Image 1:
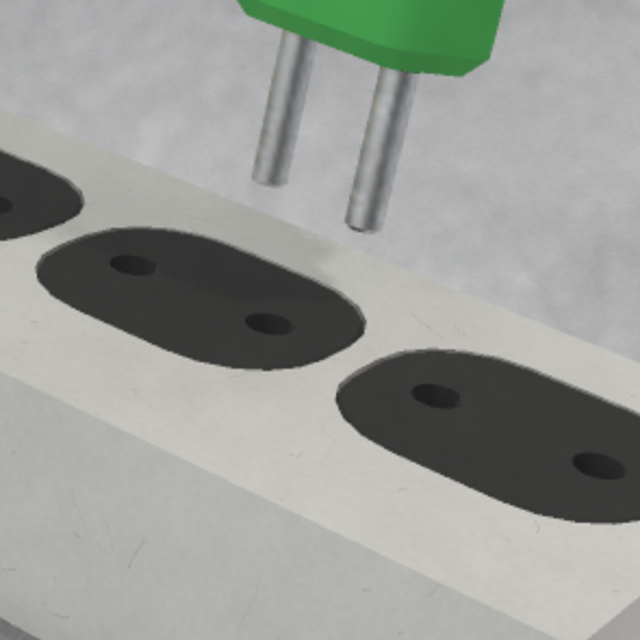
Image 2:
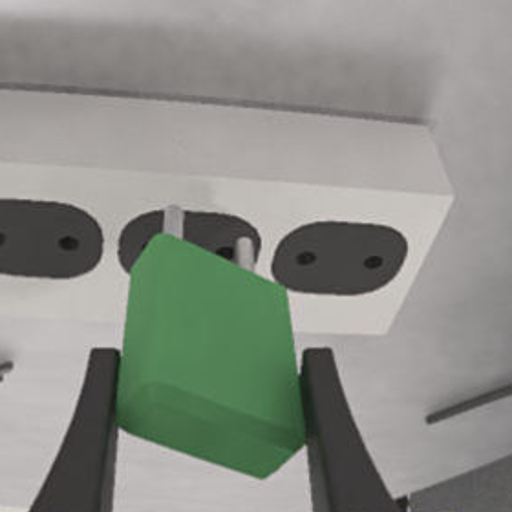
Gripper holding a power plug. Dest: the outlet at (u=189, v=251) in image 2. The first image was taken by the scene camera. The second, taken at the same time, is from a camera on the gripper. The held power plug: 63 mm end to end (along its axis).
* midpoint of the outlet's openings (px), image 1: [200, 294]
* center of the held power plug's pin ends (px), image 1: [313, 206]
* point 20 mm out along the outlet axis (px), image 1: [228, 120]
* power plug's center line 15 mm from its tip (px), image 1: [343, 73]
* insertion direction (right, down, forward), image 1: [-0.12, 0.82, 0.56]
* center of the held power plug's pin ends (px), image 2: [209, 227]
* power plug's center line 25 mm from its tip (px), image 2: [210, 298]
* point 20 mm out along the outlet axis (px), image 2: [191, 313]
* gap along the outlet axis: 7.3 mm
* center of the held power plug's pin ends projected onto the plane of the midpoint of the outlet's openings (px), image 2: [208, 205]
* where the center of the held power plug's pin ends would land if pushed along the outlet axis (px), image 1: [302, 265]
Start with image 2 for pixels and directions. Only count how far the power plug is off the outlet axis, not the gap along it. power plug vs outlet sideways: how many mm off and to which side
5.2 mm, right
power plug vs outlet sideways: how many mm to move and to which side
5.2 mm, left
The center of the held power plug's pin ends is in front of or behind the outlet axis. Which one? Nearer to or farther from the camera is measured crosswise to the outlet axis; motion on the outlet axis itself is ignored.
in front
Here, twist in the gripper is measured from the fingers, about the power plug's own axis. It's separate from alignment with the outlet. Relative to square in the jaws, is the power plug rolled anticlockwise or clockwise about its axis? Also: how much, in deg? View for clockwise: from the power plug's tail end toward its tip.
30 degrees clockwise
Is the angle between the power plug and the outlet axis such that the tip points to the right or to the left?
right
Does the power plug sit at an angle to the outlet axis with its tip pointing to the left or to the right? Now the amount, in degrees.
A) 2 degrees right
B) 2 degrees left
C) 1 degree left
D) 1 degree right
A
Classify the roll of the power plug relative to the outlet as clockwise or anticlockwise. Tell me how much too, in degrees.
23 degrees clockwise
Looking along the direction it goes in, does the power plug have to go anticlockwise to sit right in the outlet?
Yes
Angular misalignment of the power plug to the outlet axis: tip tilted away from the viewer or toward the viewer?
away
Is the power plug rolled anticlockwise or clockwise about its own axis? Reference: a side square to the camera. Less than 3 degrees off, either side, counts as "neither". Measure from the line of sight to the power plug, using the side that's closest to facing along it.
clockwise
